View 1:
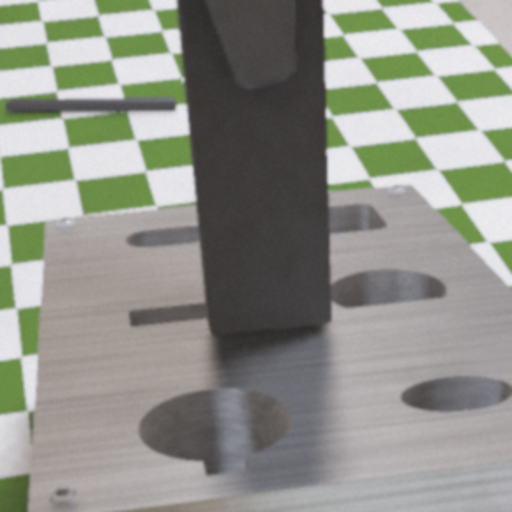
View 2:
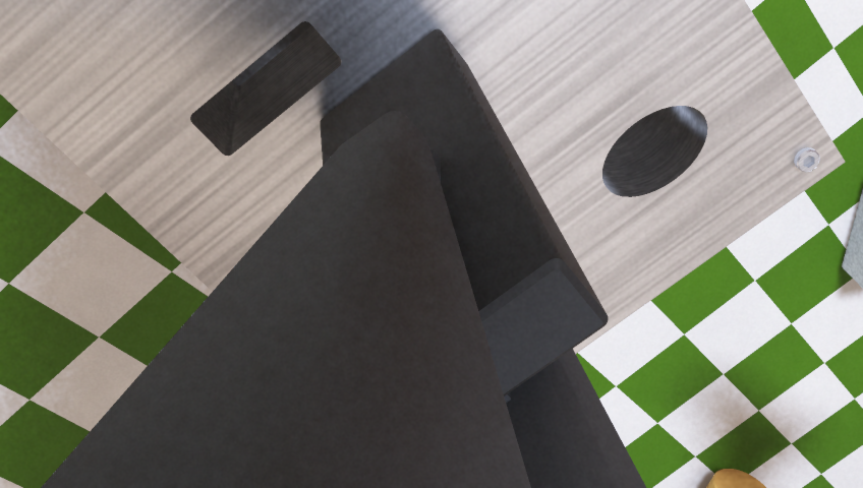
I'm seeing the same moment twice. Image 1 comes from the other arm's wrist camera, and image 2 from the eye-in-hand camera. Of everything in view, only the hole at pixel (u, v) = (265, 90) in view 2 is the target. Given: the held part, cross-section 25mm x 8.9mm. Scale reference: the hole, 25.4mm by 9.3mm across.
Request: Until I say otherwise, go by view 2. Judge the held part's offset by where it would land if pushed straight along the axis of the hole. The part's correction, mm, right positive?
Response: -20.5 mm
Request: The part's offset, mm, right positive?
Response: 20.5 mm
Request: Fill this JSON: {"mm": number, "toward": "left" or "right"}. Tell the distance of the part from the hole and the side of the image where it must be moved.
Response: {"mm": 20.5, "toward": "left"}
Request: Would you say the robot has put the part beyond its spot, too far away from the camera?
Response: Yes
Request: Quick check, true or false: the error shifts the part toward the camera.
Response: False
